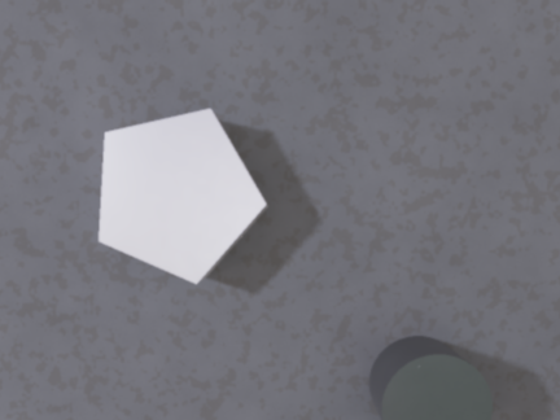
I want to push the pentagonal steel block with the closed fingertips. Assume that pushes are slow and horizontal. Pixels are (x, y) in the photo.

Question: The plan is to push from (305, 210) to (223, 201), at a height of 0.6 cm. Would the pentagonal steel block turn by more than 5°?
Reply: No.
